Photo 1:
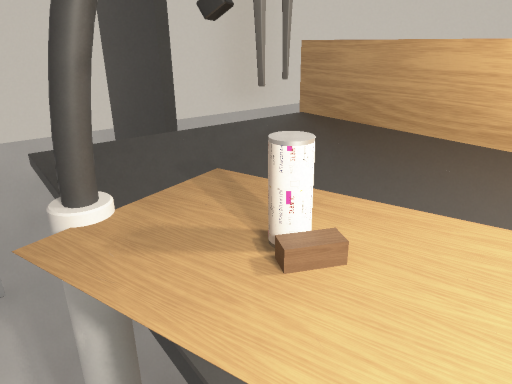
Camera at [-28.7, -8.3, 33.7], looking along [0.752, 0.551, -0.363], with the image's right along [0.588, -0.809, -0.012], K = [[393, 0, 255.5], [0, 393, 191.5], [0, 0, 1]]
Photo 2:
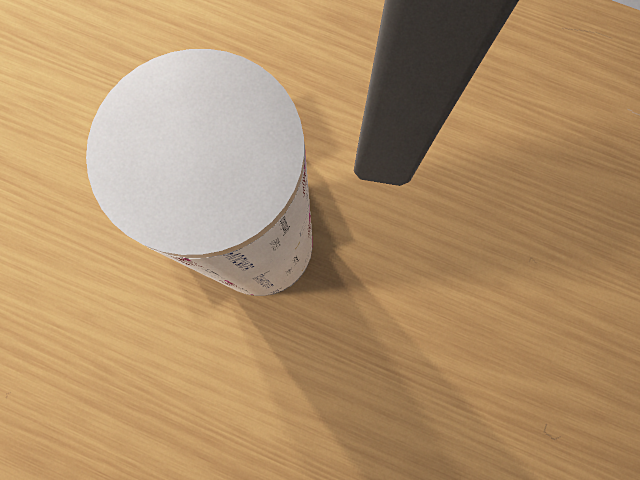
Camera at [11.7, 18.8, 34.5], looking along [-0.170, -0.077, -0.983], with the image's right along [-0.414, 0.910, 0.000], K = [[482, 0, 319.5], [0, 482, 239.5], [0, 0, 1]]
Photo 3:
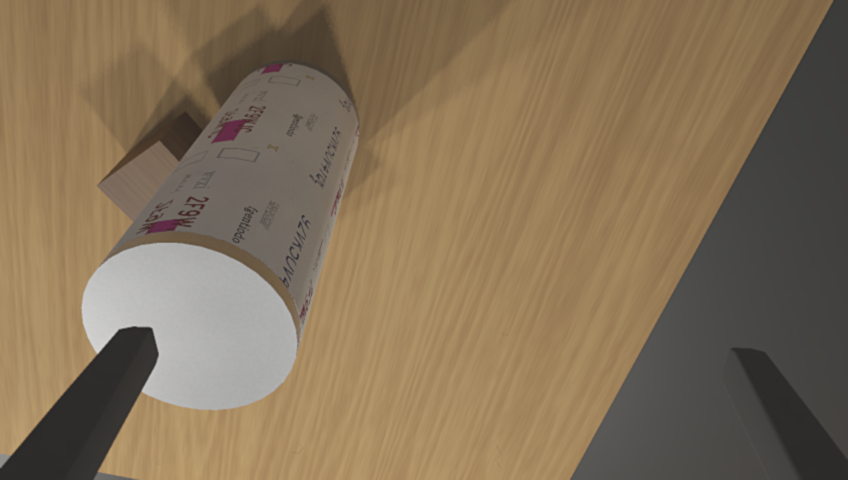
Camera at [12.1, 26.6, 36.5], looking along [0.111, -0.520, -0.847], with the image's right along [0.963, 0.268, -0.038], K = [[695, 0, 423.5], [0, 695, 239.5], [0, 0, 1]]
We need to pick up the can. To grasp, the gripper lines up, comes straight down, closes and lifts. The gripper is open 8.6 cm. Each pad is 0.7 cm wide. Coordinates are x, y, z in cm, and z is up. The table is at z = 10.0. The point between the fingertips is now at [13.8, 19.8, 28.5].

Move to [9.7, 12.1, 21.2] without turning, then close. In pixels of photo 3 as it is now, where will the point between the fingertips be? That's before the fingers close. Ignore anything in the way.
[233, 343]

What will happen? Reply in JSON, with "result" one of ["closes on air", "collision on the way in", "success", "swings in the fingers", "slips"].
{"result": "slips"}
